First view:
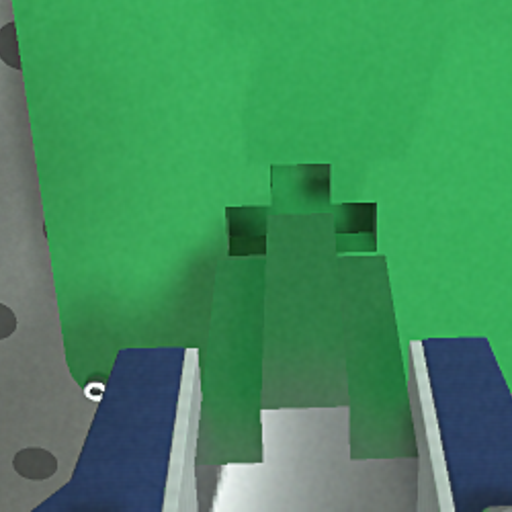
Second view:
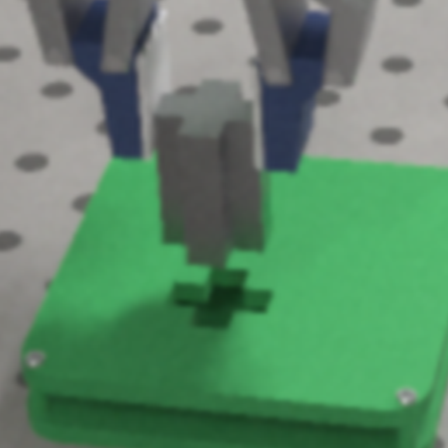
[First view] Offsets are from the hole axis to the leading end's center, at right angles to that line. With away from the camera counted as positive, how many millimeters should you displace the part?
2 mm
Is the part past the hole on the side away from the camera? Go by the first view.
No
